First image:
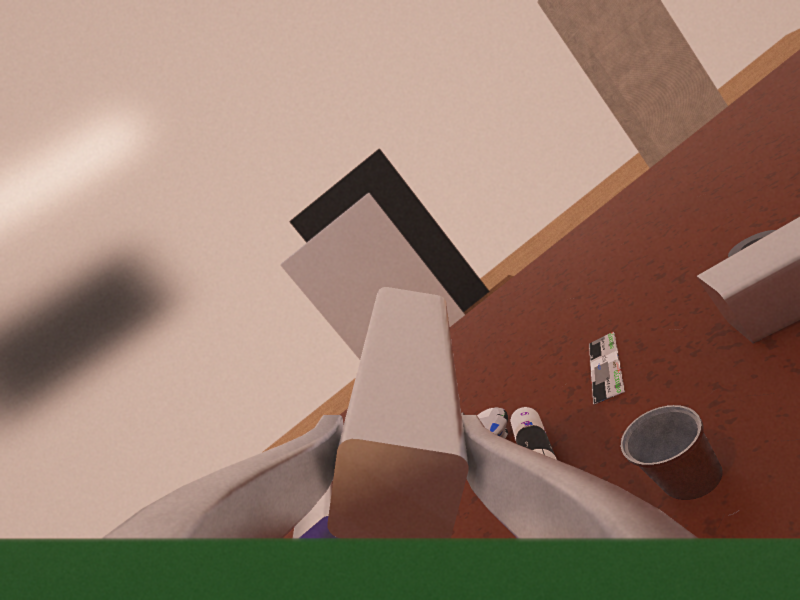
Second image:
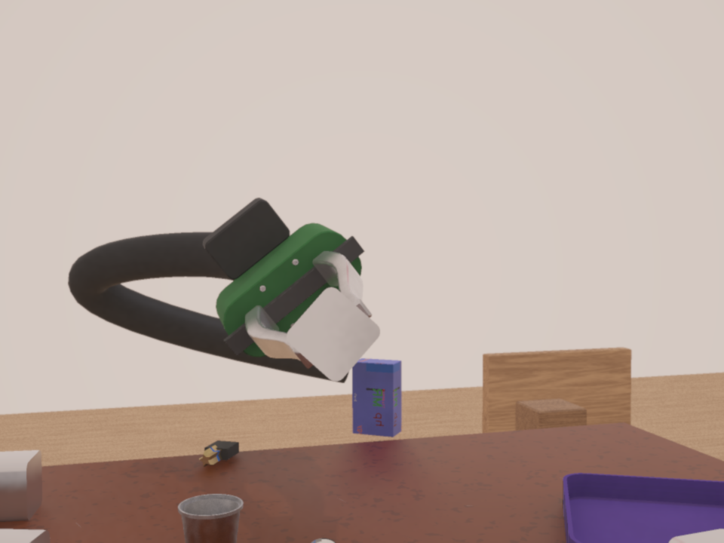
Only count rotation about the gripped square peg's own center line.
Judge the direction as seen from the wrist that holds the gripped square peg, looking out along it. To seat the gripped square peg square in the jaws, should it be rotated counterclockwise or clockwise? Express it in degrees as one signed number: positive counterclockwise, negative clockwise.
9
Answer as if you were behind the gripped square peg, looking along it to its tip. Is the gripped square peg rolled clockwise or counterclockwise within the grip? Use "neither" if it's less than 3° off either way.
clockwise
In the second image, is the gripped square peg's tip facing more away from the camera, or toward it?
toward
